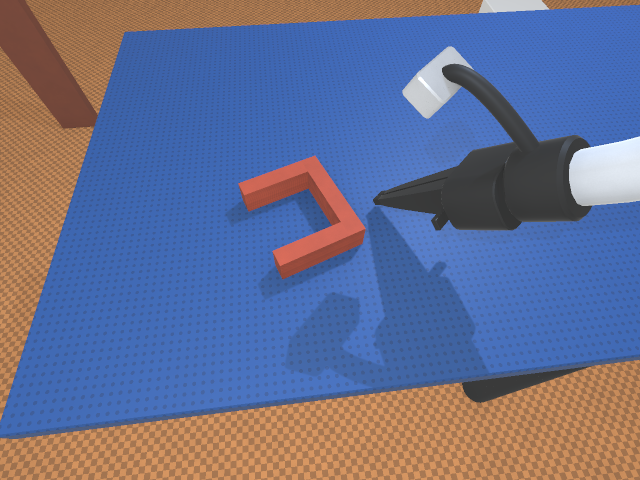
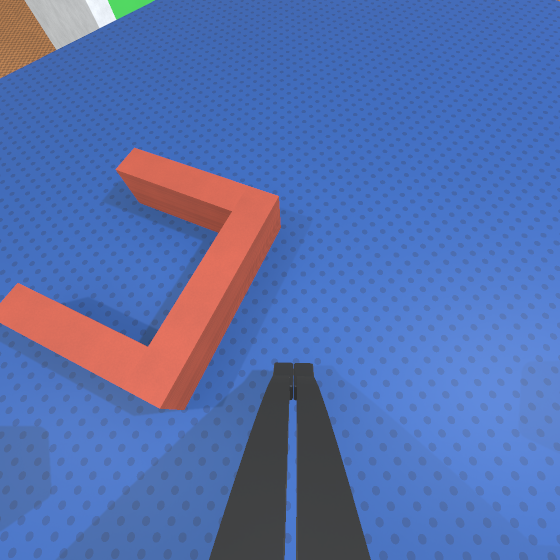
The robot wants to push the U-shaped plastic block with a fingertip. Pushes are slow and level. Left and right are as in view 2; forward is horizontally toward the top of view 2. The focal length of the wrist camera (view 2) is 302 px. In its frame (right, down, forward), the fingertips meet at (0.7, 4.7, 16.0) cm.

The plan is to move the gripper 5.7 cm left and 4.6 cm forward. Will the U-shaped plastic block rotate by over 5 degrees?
No.

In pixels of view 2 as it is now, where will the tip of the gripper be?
(196, 290)

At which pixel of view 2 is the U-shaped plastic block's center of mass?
(173, 272)

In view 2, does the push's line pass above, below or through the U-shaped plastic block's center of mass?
Through it

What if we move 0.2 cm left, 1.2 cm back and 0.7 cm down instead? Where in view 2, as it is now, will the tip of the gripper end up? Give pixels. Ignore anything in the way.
(290, 394)

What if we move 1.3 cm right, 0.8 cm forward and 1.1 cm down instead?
(315, 357)

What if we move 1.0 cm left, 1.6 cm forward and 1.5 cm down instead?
(275, 345)

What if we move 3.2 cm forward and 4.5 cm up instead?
(292, 279)
